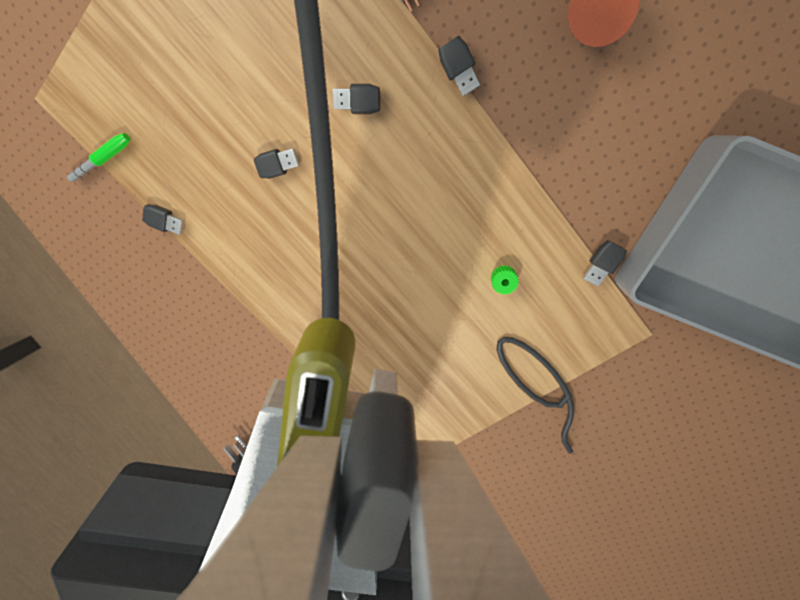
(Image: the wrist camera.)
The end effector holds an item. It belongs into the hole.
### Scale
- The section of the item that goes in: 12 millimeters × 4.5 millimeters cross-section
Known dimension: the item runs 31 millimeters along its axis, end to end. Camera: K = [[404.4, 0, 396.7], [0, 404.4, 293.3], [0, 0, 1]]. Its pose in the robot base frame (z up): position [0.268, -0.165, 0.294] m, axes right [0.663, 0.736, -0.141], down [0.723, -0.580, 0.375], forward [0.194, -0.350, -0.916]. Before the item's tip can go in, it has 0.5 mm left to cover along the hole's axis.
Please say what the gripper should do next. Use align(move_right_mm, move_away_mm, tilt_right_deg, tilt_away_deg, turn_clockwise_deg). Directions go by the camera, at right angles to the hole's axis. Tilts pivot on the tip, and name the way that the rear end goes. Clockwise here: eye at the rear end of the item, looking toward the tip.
align(-12.7, 4.7, 0, 3, -2)
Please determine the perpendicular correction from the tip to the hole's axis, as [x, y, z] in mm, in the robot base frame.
[-7.3, -11.3, 1.9]
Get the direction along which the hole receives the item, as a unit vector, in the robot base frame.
[-0.10, -0.10, -0.99]
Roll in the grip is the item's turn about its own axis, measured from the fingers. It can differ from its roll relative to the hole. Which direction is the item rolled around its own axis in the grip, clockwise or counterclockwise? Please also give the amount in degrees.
clockwise, 10°
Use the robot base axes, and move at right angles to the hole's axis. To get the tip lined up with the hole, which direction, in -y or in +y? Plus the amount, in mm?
-y, 11.3 mm
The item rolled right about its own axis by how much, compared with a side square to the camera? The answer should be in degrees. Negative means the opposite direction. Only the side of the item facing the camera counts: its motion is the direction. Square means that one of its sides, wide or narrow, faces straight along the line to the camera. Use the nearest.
10
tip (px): (379, 395)
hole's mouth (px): (314, 402)
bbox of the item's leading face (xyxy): [362, 367, 397, 422]
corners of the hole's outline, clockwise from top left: (305, 375), (329, 379), (322, 428), (299, 424)
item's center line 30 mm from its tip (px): (373, 526)
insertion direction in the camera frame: [0.00, -0.39, 0.92]
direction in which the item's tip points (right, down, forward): [-0.02, -0.33, 0.94]
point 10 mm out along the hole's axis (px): (303, 438)
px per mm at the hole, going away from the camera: 4.0
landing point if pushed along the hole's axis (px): (379, 394)
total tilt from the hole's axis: 3°
